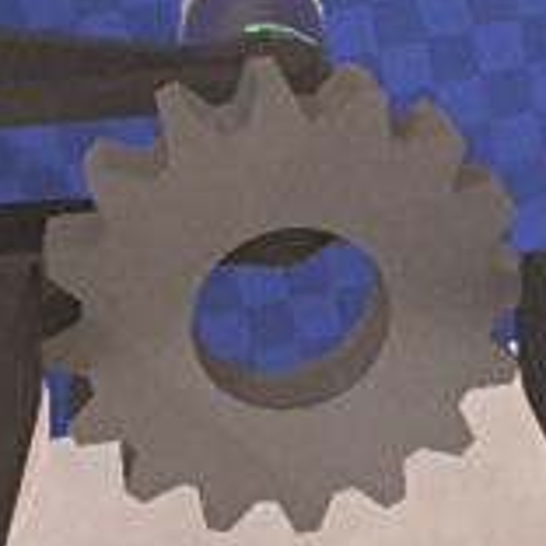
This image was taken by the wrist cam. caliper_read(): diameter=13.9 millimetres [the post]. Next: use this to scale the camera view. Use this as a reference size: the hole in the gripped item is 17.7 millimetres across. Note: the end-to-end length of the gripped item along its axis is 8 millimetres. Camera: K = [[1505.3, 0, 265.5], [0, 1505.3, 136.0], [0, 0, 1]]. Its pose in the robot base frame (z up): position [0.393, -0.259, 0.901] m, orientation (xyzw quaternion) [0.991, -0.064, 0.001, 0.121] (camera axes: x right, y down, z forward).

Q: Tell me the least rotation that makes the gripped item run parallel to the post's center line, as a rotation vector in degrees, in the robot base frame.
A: [-1, -6, -1]

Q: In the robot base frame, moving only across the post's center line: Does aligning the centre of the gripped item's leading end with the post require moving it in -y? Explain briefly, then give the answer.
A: Move right ≈ 0.4 mm, along [1.00, -0.02, -0.01]
Move away from the camera ≈ -5.8 mm, along [-0.02, -0.99, -0.10]
y: 0.4 × -0.02 + -5.8 × -0.99 = 5.7 mm
Answer: No

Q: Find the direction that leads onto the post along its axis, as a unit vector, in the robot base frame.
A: [-0.01, 0.10, -1.00]

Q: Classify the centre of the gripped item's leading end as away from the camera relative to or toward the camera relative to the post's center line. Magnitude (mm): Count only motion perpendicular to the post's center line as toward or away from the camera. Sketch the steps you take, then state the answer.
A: Leading end at (277, 283), post at (273, 208)
Gap along the axis ≈ 4.1 mm
Pushed straight on, it lands at (275, 264)
Its miss has a component of 56.3 px away from the camera
Scale that way ≈ 9.78 px/mm
Offset = 56.3 / 9.78 = 5.8 mm
Answer: 5.8 mm away

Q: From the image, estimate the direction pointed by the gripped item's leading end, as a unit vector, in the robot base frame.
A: [-0.12, 0.11, -0.99]

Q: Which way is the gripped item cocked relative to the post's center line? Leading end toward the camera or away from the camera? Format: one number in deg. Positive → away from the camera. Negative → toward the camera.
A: -1

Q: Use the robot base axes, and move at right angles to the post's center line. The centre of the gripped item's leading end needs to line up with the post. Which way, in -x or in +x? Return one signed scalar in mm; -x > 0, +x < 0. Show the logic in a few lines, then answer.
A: Move right ≈ 0.4 mm, along [1.00, -0.02, -0.01]
Move away from the camera ≈ -5.8 mm, along [-0.02, -0.99, -0.10]
x: 0.4 × 1.0 + -5.8 × -0.02 = 0.5 mm
Answer: -0.5

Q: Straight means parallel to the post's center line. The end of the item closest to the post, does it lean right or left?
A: It leans left.

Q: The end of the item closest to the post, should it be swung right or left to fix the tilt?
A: It should be swung right.

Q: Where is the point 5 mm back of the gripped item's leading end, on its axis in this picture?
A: (286, 306)

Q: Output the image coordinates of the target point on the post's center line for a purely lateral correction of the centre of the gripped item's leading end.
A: (275, 225)

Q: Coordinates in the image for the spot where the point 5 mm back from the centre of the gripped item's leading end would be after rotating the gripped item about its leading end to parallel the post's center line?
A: (280, 307)

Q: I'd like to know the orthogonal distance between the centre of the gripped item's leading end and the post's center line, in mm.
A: 5.8
